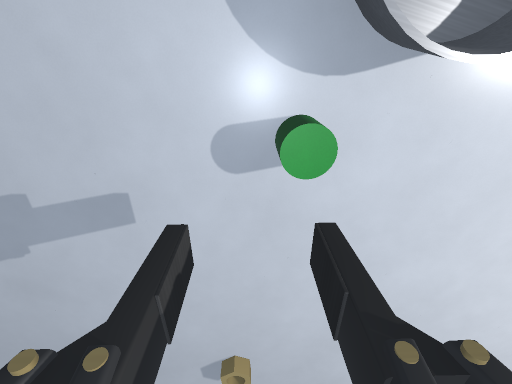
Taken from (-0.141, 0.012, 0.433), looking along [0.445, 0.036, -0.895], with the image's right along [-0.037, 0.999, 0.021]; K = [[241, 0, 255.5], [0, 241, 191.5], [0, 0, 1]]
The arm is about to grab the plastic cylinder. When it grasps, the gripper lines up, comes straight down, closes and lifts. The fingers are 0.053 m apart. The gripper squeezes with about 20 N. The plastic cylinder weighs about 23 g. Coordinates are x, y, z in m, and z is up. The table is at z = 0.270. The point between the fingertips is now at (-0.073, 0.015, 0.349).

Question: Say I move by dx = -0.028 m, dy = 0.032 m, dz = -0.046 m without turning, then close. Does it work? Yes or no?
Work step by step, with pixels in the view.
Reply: Open fingertips: (263, 154) and (357, 153)
Their height above the table: 0.033 m
Way in: clear.
Between the pads: nothing. They close 0.003 m short of it.
Answer: No
